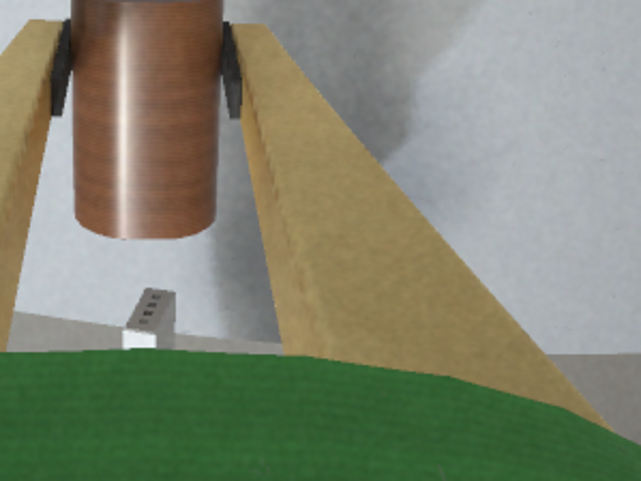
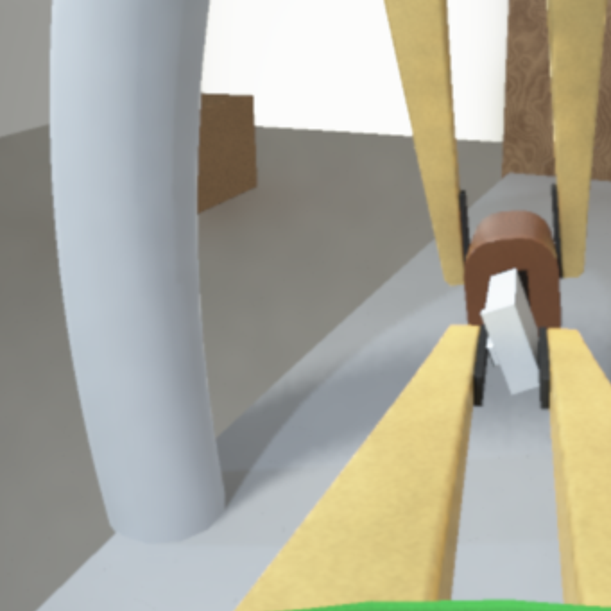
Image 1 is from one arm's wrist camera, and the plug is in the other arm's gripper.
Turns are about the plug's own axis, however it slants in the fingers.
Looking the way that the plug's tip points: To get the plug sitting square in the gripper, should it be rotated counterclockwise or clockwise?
clockwise
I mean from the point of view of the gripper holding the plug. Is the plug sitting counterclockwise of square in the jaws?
yes
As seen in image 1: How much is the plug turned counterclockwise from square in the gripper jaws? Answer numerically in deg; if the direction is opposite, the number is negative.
-21
